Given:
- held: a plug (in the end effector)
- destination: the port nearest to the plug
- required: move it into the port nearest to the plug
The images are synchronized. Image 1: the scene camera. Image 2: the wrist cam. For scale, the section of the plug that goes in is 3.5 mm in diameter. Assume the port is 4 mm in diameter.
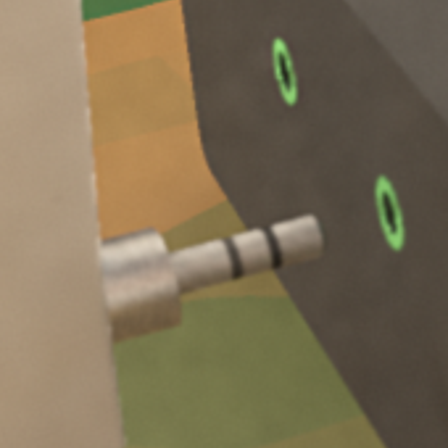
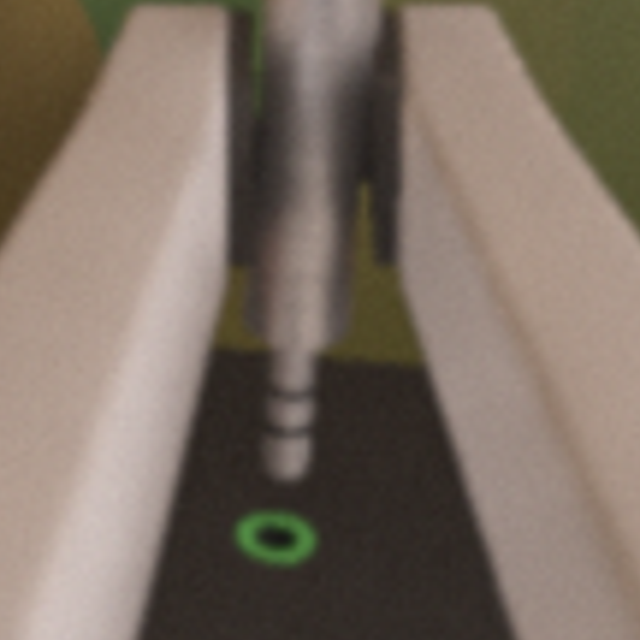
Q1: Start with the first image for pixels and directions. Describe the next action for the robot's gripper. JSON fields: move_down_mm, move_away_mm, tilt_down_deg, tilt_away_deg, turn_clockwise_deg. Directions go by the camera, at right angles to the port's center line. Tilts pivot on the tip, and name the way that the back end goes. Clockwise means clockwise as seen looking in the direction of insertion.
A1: {"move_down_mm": -0.5, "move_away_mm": -0.2, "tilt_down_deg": -2, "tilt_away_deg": 2, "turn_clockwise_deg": 0}
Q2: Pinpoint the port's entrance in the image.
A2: [389, 213]
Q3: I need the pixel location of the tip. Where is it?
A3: [321, 234]
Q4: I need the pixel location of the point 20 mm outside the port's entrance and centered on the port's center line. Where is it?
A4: [164, 265]
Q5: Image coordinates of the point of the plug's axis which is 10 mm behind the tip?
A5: [210, 264]
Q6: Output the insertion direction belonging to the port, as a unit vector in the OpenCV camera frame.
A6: [0.93, -0.26, 0.26]
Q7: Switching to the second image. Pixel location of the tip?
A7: [283, 471]
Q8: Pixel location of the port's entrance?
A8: [276, 537]
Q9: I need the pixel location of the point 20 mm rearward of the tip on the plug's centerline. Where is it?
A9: [301, 253]
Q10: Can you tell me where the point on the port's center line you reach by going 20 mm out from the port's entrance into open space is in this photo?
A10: [303, 328]
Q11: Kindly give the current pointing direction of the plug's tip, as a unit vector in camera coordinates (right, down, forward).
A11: [-0.07, 0.91, 0.41]
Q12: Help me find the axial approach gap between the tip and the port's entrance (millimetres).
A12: 6.2 mm
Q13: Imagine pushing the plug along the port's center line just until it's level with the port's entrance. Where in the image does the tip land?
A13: [275, 533]
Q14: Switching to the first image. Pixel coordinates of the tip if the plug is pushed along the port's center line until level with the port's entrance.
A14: [390, 218]
